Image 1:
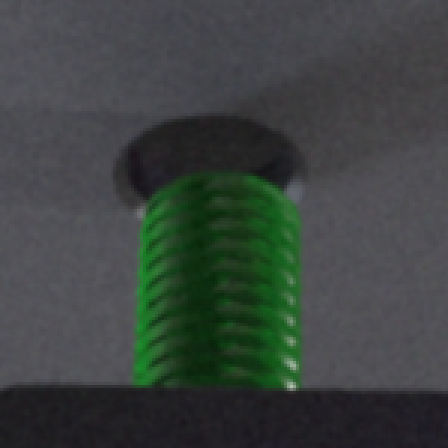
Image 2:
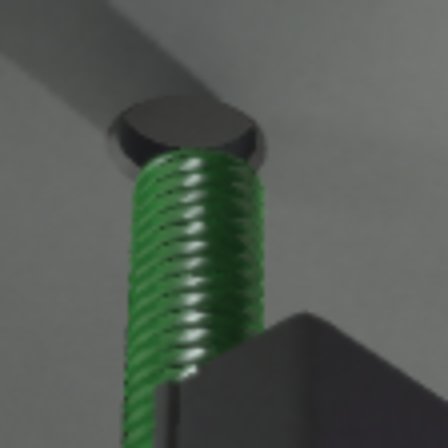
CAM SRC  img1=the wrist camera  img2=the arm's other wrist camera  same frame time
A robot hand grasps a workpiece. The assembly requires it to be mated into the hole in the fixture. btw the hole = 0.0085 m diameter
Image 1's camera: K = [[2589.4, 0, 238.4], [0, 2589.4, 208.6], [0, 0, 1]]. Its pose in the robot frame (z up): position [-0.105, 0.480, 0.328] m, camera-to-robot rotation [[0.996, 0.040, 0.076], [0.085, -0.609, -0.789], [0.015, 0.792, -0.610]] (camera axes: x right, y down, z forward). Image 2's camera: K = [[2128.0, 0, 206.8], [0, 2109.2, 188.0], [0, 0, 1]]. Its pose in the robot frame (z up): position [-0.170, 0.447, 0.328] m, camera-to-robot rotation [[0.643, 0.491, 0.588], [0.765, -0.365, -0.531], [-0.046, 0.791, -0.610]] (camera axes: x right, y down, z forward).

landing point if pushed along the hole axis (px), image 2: [201, 144]
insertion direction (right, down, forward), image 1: [-0.01, -0.79, 0.61]
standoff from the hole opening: 3 mm
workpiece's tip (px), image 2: [198, 188]
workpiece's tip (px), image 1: [221, 220]

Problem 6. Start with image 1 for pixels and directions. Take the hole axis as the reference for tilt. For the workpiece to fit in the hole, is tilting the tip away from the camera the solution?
No
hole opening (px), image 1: [210, 177]
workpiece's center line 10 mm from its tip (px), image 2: [195, 319]
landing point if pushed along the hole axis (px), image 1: [220, 167]
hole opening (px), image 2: [186, 146]

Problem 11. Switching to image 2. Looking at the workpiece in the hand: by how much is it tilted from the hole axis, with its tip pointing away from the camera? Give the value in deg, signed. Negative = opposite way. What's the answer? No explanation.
+4

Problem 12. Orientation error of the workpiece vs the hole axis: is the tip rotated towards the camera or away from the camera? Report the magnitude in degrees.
4 degrees away
